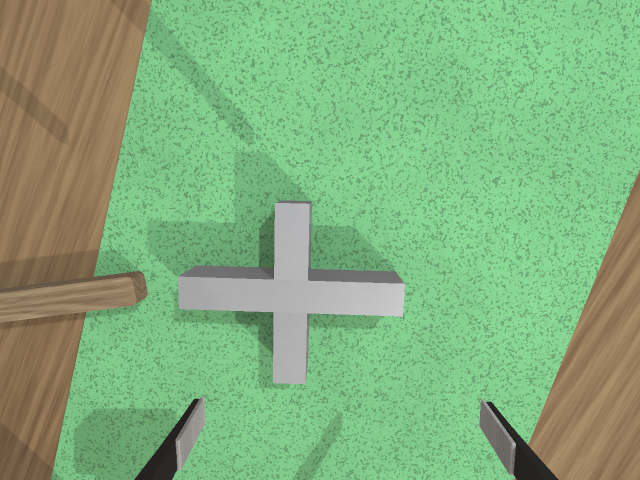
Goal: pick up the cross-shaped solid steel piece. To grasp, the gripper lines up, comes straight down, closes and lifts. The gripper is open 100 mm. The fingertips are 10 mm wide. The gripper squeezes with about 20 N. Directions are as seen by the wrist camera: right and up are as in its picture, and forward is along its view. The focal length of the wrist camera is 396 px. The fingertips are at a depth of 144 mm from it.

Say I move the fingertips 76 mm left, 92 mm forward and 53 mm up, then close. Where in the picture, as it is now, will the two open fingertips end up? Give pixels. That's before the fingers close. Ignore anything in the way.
(122, 255) and (289, 255)

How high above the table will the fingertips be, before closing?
15 mm

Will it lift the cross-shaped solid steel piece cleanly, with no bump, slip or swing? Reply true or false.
false
